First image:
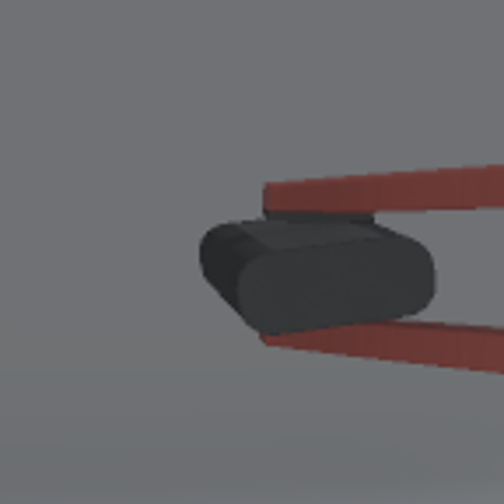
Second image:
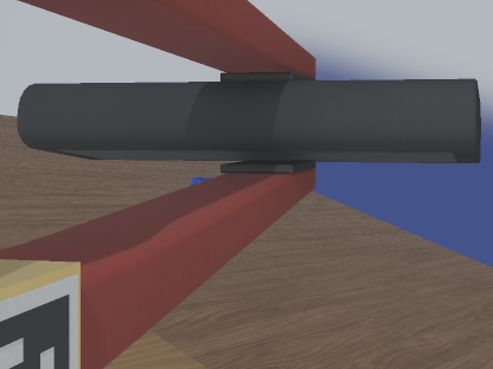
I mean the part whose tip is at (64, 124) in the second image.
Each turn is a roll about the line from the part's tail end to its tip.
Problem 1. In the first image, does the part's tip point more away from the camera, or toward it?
Toward
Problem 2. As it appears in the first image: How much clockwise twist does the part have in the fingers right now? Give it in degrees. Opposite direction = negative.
-9
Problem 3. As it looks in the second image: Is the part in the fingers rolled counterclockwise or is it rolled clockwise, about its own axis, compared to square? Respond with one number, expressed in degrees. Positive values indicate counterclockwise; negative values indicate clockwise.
-9
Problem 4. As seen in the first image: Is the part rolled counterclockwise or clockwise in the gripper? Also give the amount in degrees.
9° counterclockwise
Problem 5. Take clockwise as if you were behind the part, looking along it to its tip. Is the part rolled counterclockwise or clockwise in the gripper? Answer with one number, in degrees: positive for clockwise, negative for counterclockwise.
9
